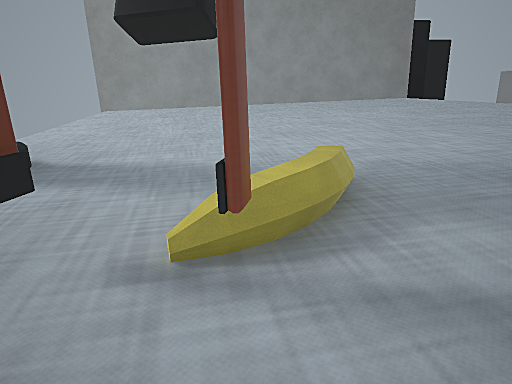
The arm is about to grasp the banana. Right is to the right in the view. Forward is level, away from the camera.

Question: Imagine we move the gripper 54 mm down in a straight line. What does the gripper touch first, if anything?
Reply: The table
